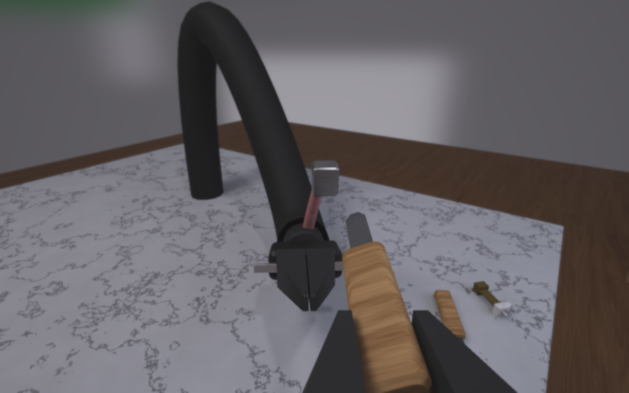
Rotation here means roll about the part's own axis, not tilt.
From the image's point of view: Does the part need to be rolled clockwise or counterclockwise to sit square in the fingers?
Clockwise
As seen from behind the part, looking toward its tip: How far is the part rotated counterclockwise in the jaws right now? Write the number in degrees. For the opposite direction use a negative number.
19
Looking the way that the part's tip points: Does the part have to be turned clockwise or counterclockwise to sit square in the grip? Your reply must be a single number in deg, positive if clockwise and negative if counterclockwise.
19
